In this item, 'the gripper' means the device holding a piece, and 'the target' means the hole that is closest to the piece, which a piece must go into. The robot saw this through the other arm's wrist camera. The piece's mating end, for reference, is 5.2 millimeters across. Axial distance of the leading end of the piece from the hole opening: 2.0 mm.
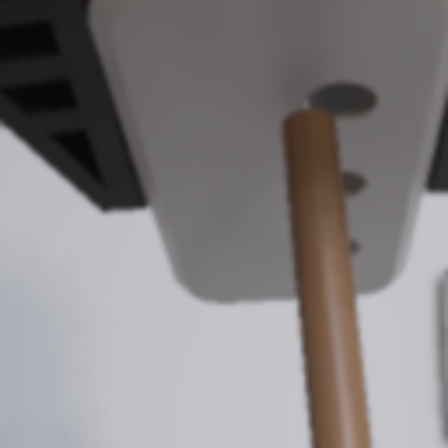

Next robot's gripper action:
Swing the piece's tail end 2° left, pivoting on its tip. Move the piece 3.2 mm right. Then push it straight in.
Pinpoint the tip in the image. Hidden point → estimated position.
(308, 123)
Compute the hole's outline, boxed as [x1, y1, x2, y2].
[306, 83, 376, 121]
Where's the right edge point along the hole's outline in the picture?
(376, 101)
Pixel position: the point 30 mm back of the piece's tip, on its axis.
(339, 429)
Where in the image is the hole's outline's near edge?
(340, 83)
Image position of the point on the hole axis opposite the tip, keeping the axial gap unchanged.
(342, 120)
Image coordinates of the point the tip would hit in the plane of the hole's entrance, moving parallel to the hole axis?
(307, 106)
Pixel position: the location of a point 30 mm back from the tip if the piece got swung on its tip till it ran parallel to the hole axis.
(327, 430)
